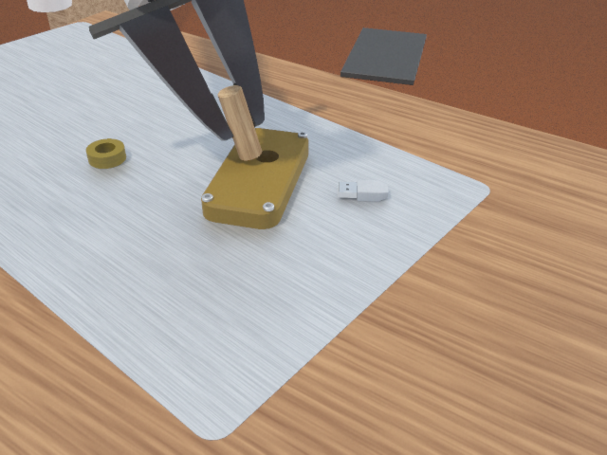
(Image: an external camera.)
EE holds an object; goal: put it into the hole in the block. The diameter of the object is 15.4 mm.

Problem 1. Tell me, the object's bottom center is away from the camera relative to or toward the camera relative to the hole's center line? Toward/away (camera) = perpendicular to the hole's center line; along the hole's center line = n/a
Toward
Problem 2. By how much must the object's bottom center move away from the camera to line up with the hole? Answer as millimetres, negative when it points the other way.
4.7
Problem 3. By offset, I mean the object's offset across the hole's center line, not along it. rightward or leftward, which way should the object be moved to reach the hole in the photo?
rightward
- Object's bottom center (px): x=250, y=155
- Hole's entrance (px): x=266, y=156
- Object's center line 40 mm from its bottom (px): x=232, y=99
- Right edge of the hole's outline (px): x=278, y=156
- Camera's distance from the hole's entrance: 41.0 cm
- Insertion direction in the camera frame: [-0.01, 0.79, 0.62]
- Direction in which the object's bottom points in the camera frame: [0.24, 0.78, 0.58]
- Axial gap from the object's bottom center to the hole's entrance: 4.2 mm
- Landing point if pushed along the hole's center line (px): x=251, y=160
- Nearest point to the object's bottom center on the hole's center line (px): x=266, y=150
